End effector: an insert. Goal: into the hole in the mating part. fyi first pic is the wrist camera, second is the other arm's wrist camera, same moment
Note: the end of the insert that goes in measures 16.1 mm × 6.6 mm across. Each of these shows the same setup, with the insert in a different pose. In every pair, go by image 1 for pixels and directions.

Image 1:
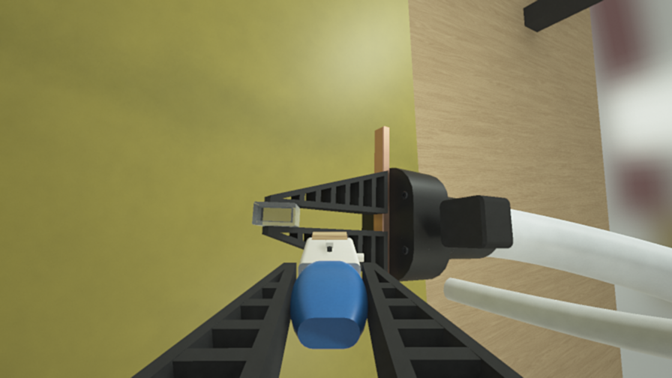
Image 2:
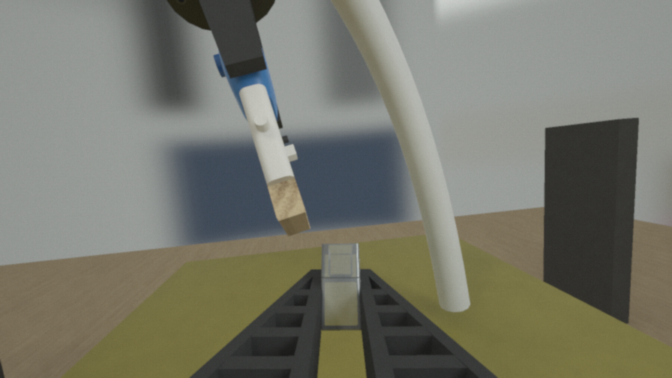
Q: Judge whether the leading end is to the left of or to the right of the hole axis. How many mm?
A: 27 mm right
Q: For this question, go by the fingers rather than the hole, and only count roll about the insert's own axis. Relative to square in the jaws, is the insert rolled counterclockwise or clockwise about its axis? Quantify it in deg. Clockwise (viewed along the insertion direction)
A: 0 degrees
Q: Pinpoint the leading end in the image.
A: (329, 238)
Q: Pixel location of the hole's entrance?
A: (274, 213)
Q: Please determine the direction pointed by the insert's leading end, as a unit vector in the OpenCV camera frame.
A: [-0.02, -0.17, 0.98]

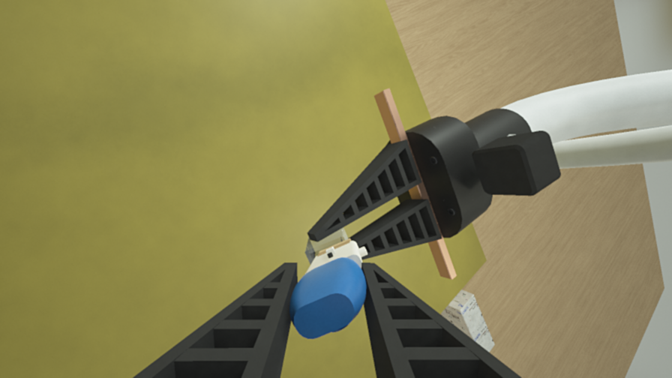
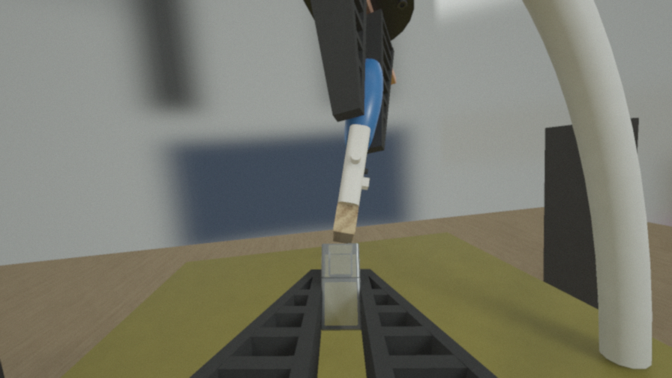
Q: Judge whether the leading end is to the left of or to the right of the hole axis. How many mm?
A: 5 mm right
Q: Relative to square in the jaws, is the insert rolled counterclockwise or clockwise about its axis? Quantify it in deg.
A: 25 degrees counterclockwise
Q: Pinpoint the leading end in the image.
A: (337, 250)
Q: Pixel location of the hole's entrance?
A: (328, 253)
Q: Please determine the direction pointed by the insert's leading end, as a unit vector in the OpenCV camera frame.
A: [0.05, -0.02, 1.00]

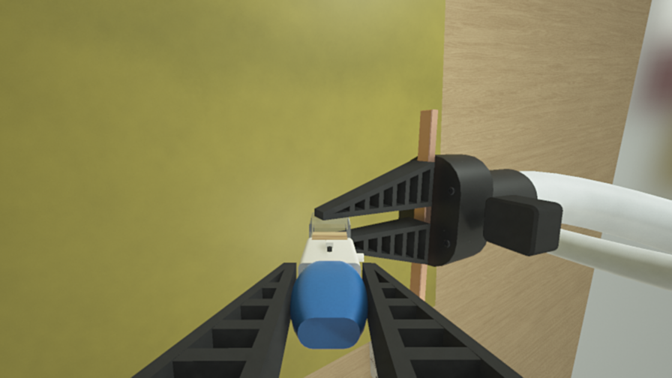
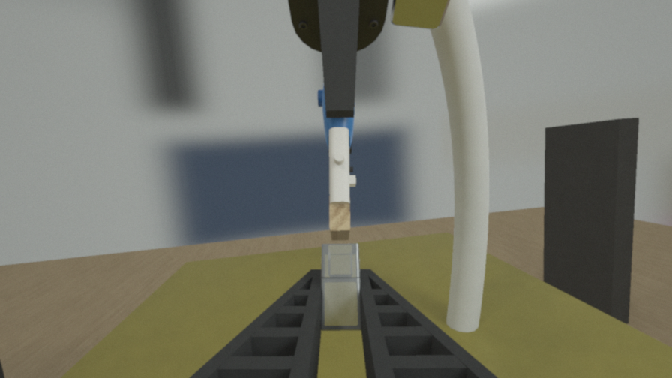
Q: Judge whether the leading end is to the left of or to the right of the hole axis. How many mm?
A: 0 mm
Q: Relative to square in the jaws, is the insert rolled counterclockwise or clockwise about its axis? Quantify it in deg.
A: 0 degrees
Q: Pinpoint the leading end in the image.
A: (329, 238)
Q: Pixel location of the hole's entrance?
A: (329, 235)
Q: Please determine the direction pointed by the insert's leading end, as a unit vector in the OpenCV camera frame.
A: [-0.02, -0.17, 0.98]

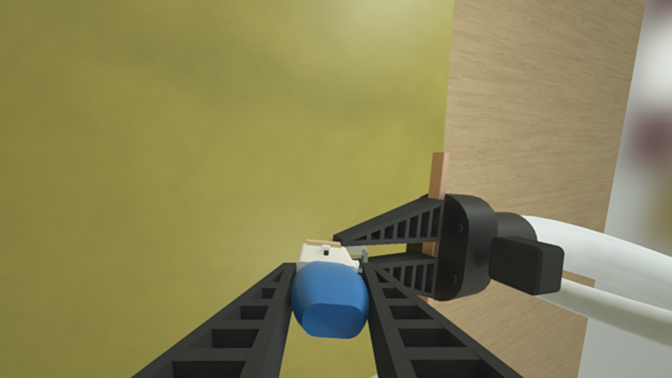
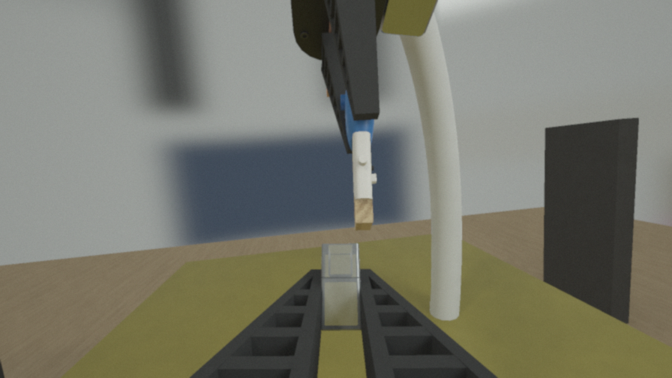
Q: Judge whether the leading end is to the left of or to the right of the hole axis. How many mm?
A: 12 mm left
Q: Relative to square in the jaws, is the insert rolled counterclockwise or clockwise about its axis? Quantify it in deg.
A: 6 degrees clockwise
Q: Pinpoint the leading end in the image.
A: (322, 247)
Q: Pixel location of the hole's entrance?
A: (347, 260)
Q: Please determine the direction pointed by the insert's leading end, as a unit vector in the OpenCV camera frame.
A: [-0.09, -0.06, 0.99]

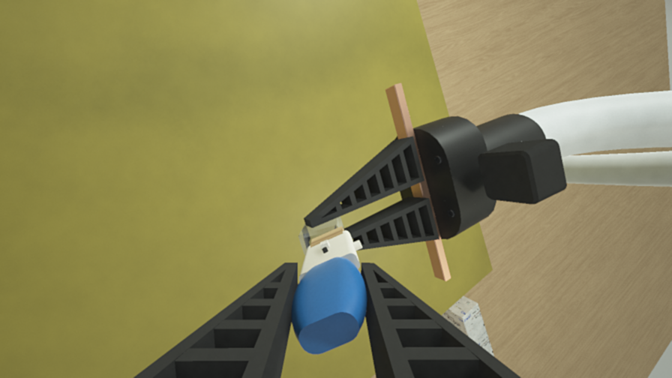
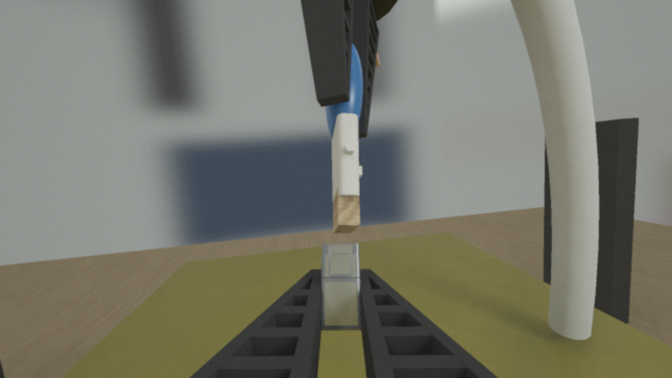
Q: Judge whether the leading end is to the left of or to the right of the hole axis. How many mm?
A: 4 mm right
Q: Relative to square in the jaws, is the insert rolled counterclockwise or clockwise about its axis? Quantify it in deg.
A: 25 degrees counterclockwise
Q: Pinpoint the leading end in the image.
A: (329, 238)
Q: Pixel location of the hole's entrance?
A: (320, 240)
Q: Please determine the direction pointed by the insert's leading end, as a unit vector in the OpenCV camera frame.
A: [-0.02, -0.17, 0.98]

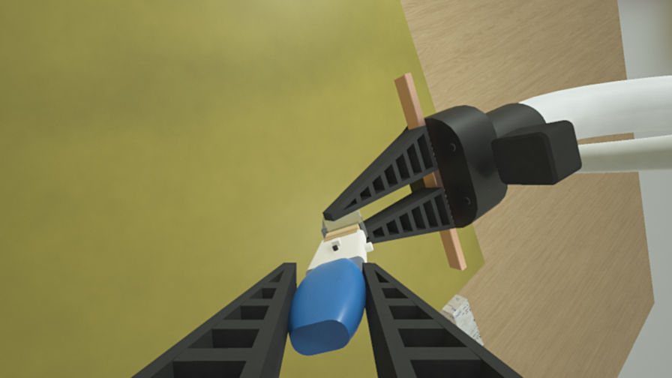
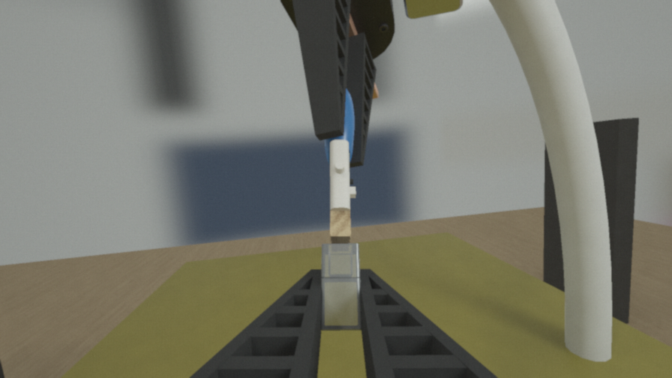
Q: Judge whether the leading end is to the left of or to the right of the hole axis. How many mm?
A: 0 mm
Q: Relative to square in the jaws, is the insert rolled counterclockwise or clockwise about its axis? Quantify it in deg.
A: 21 degrees counterclockwise
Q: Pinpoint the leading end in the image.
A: (344, 234)
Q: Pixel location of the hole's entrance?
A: (344, 233)
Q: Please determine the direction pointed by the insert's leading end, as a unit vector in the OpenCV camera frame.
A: [0.12, -0.22, 0.97]
